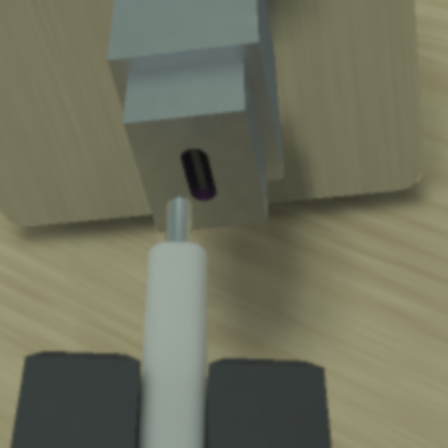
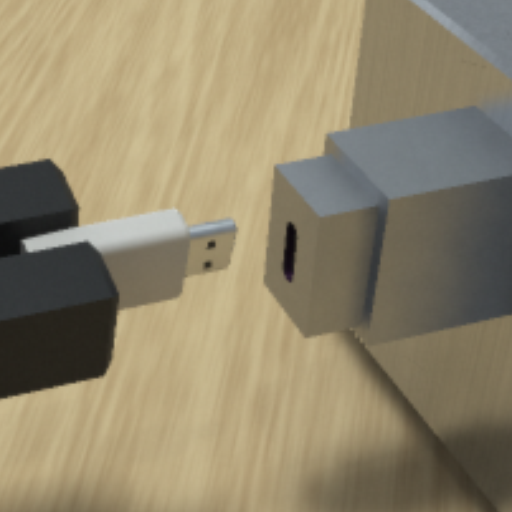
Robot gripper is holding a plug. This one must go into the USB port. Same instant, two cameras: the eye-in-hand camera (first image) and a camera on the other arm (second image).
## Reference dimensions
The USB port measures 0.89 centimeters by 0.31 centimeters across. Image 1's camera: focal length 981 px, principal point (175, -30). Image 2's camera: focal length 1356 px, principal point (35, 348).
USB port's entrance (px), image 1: (198, 175)
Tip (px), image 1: (179, 221)
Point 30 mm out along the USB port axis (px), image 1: (194, 445)
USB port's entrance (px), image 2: (289, 252)
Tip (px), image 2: (230, 243)
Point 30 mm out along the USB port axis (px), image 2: (68, 297)
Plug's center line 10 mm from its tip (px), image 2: (156, 258)
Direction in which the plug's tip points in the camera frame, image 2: [0.96, -0.20, 0.21]
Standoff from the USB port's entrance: 8 mm
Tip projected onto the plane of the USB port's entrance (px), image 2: (286, 231)
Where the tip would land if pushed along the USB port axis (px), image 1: (181, 163)

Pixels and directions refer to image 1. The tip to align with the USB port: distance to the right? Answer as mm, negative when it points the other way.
2

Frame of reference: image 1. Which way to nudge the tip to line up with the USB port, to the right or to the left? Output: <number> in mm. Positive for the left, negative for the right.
-2

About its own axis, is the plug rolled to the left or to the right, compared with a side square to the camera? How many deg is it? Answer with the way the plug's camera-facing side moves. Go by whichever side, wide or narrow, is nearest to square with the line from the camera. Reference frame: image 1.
0°

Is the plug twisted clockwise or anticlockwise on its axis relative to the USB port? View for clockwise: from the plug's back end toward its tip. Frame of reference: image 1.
Clockwise

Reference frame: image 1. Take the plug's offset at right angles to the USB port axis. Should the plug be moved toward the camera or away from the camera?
away from the camera

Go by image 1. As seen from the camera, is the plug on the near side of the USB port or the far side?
near
